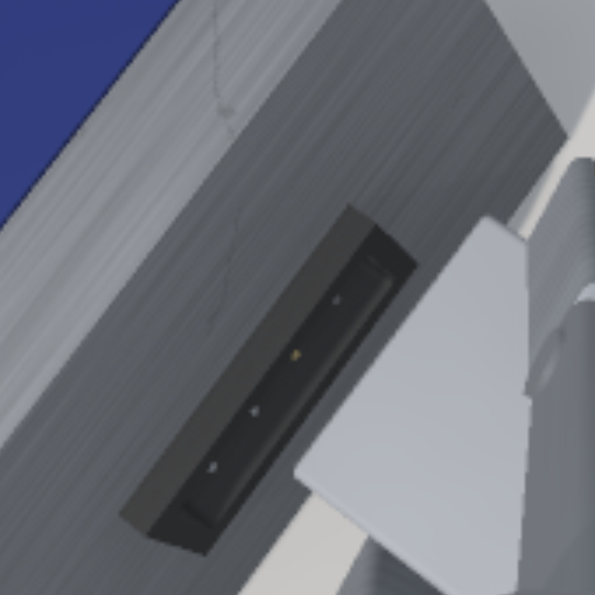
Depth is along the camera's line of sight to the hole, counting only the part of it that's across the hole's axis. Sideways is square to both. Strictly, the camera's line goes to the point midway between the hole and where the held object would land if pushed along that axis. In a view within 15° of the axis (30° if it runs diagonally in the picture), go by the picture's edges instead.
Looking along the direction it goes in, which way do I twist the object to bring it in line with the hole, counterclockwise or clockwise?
Twist it 2° counterclockwise.
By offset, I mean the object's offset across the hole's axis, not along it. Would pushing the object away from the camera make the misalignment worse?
No
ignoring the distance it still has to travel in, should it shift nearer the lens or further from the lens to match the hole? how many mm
further from the lens, 4.2 mm
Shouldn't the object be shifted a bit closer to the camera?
No
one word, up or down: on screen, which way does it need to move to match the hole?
down
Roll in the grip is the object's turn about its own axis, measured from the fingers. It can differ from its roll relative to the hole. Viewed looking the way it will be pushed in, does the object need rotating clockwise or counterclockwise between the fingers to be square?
counterclockwise
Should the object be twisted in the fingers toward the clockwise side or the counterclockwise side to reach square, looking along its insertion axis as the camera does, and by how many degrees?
the counterclockwise side, 24 degrees
